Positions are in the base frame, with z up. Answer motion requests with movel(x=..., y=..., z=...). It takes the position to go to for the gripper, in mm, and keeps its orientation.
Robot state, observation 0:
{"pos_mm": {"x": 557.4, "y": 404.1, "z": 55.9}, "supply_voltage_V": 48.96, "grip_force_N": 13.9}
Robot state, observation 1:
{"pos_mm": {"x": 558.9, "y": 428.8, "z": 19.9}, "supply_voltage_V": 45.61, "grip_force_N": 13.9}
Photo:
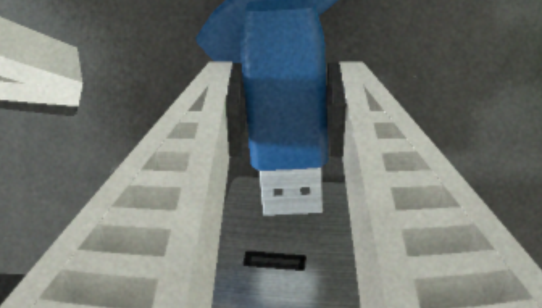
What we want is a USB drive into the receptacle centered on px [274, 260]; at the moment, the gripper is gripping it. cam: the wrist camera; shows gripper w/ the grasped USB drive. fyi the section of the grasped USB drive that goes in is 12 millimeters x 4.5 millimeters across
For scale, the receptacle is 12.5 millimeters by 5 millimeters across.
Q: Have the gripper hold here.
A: movel(x=558.9, y=428.8, z=19.9)
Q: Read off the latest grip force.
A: 13.9 N
